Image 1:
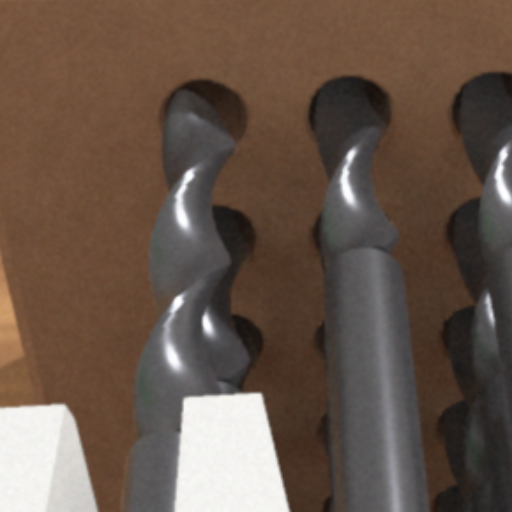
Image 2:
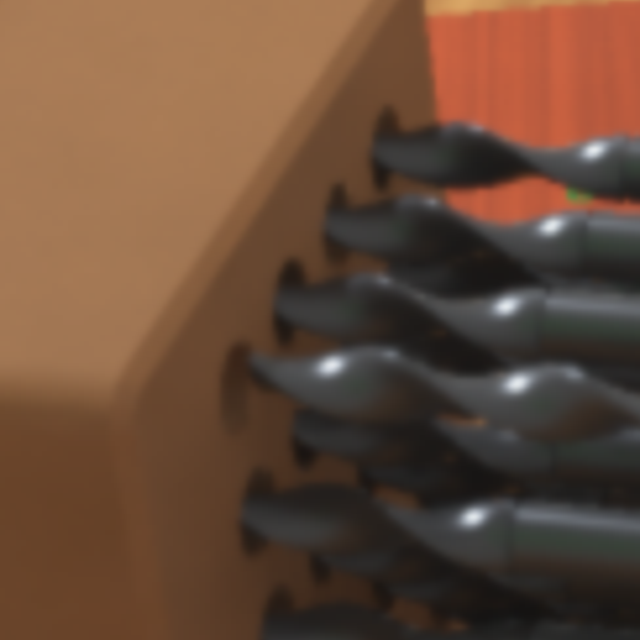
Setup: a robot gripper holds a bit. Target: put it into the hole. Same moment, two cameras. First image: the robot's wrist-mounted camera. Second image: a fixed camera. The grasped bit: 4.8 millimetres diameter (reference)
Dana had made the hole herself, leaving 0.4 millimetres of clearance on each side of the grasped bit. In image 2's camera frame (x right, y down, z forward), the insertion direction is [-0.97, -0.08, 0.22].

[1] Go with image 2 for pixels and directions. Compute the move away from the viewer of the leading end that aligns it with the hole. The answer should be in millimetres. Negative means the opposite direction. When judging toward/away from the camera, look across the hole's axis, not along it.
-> +0.9
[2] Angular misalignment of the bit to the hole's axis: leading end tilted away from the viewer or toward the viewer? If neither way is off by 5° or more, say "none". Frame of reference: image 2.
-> none
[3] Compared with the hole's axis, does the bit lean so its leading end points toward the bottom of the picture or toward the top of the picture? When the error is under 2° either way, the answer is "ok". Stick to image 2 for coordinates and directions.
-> ok
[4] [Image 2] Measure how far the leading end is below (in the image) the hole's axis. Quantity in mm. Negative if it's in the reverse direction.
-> -1.0
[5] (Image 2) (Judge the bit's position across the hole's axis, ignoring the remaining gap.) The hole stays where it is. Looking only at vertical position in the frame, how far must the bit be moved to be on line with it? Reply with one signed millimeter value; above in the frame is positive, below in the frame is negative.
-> -1.0 mm
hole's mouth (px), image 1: (205, 121)
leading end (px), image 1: (201, 117)
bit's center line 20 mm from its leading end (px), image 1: (185, 313)
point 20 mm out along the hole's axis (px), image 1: (197, 311)
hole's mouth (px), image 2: (237, 387)
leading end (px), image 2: (260, 373)
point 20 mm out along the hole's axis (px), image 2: (542, 415)
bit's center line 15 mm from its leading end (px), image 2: (488, 397)
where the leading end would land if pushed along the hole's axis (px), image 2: (234, 370)
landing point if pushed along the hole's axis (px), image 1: (201, 103)
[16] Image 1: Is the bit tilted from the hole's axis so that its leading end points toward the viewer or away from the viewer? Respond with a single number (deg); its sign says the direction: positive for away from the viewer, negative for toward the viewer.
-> 0
